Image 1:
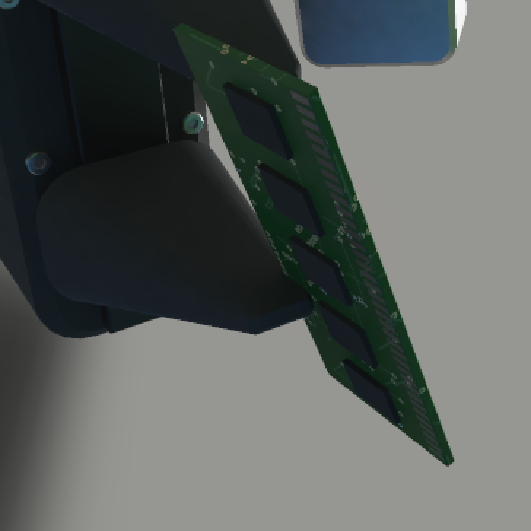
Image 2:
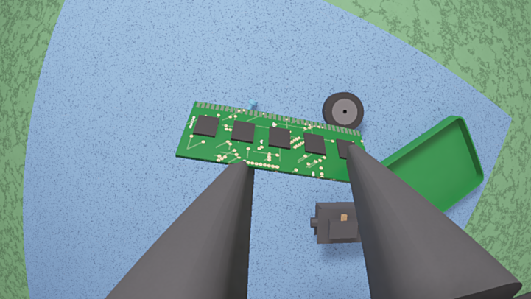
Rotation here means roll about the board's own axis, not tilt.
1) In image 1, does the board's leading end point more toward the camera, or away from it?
Toward
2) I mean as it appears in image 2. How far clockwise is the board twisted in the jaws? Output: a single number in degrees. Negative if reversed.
18
